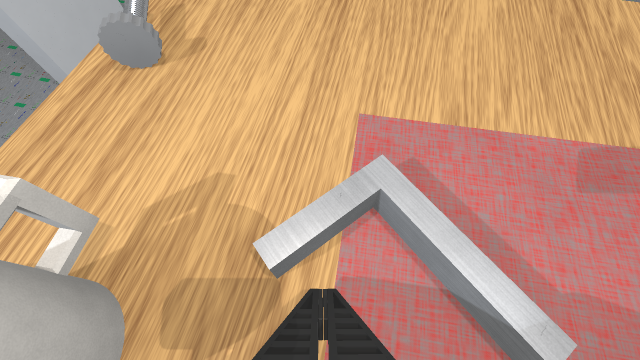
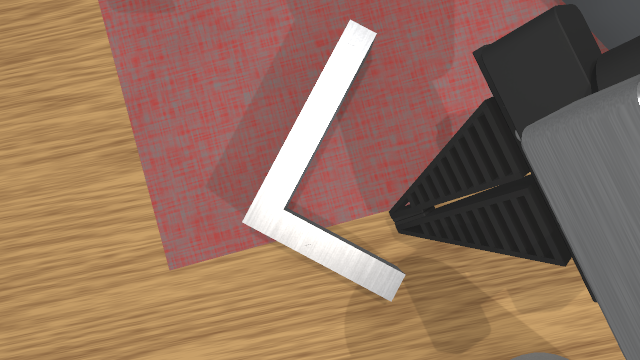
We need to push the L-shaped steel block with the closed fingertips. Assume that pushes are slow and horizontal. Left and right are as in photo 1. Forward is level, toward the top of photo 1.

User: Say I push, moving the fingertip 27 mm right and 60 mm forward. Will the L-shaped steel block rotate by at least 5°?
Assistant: Yes

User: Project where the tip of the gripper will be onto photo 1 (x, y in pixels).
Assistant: [370, 182]

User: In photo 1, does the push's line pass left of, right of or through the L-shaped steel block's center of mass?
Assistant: Left of it

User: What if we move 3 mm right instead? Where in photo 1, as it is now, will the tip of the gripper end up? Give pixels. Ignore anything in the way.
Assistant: [329, 298]

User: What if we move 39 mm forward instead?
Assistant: [322, 218]
